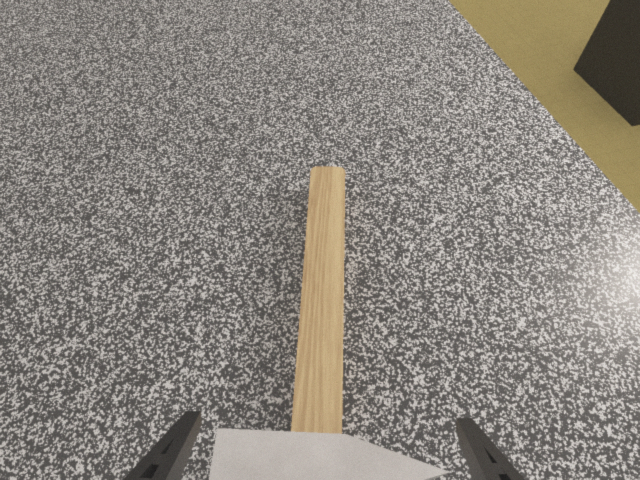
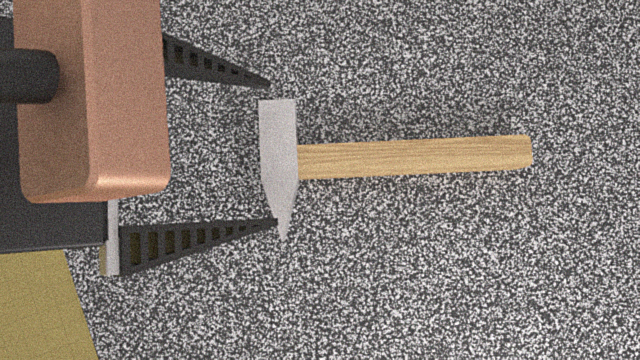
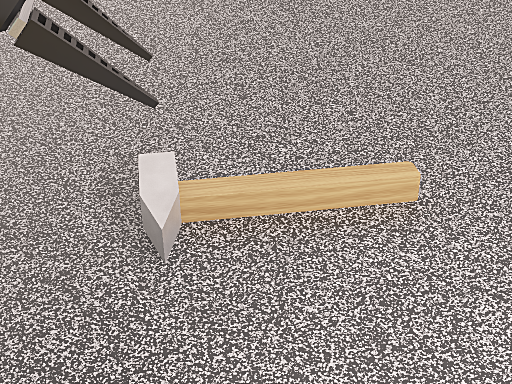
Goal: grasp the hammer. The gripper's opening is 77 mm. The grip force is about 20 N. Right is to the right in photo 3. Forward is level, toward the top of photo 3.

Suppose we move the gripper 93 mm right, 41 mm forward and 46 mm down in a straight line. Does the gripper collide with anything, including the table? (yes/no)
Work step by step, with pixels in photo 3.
Path of the gripper's tip: (153, 79) to (290, 114)
Height above the table: 110 mm to 64 mm
Nothing is in the way.
Answer: no
